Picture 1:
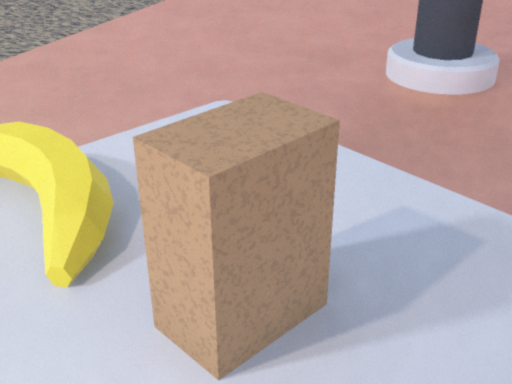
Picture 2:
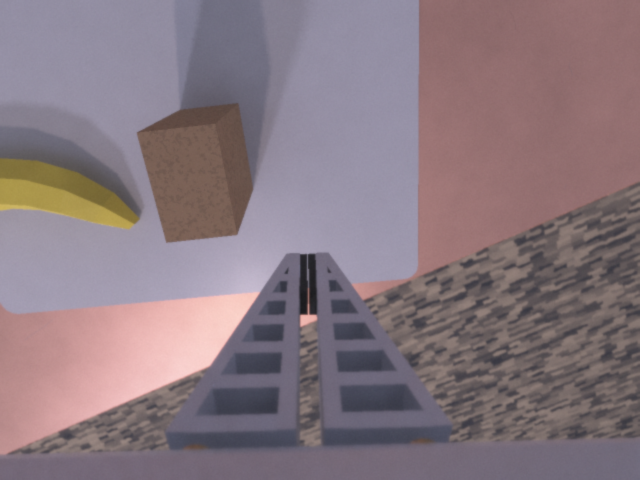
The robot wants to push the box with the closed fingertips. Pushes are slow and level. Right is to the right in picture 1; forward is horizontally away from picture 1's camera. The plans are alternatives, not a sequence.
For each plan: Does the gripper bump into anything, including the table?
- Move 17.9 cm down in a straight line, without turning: Yes.
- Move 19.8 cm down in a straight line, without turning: Yes.
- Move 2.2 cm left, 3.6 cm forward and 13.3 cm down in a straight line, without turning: Yes.
